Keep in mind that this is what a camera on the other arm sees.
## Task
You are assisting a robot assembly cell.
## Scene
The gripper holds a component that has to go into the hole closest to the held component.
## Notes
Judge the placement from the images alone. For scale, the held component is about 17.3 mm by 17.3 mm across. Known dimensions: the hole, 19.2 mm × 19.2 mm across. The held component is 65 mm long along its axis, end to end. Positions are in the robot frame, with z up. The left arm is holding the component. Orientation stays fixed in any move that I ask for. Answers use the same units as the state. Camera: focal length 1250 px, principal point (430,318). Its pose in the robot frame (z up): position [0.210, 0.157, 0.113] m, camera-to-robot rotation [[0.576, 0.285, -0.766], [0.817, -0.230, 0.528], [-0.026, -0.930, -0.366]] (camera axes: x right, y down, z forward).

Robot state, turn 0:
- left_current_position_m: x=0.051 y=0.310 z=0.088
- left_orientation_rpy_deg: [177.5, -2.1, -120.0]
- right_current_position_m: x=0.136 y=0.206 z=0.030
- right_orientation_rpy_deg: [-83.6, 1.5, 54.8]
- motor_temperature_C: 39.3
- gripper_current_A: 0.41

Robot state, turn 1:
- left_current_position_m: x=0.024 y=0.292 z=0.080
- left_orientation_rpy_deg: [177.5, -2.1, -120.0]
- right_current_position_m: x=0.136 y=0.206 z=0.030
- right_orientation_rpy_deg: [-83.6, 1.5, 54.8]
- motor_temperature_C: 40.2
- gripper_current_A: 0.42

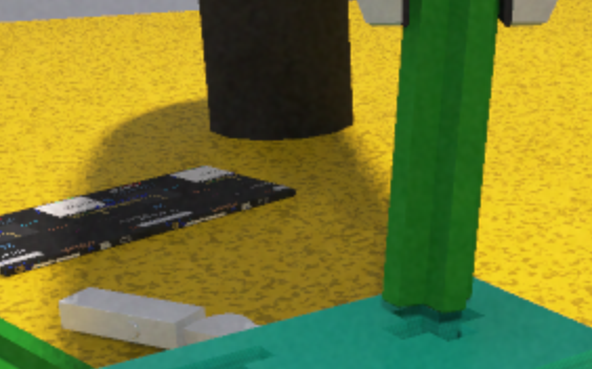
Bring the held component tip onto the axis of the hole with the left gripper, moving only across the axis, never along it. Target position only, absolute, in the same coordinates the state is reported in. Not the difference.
x=0.028 y=0.291 z=0.080
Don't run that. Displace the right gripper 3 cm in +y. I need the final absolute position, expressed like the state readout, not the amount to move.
x=0.136 y=0.236 z=0.030
